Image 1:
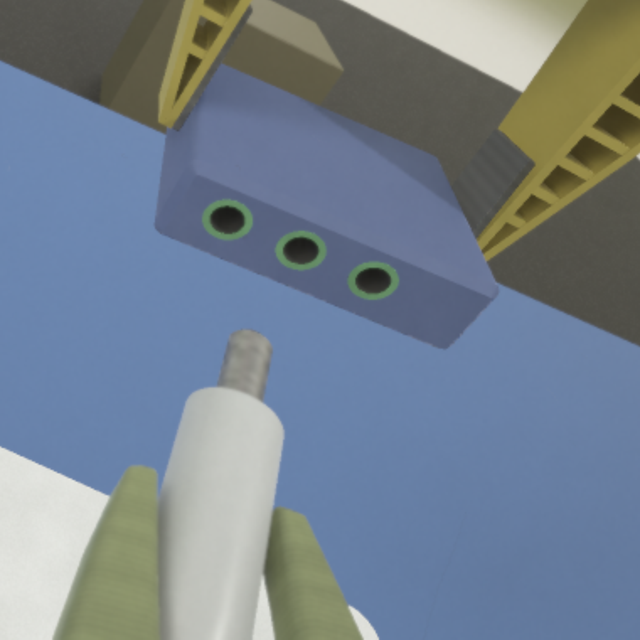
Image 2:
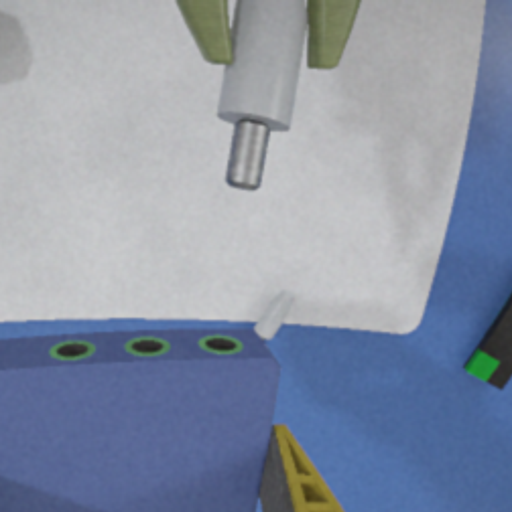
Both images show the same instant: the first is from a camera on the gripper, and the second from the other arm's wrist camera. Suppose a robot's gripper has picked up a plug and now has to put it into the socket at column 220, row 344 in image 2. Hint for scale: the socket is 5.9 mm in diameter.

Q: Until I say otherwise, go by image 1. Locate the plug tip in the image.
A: (251, 340)
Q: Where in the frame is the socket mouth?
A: (227, 220)
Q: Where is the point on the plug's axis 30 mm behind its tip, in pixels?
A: (190, 616)
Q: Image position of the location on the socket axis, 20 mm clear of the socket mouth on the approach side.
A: (228, 313)
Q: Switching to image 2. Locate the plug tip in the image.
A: (241, 188)
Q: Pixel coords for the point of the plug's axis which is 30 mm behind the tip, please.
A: (270, 16)
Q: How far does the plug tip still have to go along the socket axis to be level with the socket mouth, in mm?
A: 29.7 mm
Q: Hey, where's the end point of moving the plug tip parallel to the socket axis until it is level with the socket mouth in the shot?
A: (228, 359)
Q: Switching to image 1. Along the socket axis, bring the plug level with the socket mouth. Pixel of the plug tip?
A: (244, 191)
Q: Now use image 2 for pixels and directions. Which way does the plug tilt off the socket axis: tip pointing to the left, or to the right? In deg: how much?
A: left, 7°
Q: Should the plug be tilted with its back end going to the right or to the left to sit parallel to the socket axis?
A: left
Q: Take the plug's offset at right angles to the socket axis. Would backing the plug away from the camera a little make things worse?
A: No
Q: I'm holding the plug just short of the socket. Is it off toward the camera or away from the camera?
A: It's off toward the camera.
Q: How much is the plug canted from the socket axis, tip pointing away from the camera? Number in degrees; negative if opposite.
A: -11
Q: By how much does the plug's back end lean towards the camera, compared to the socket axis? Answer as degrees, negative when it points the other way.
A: -11
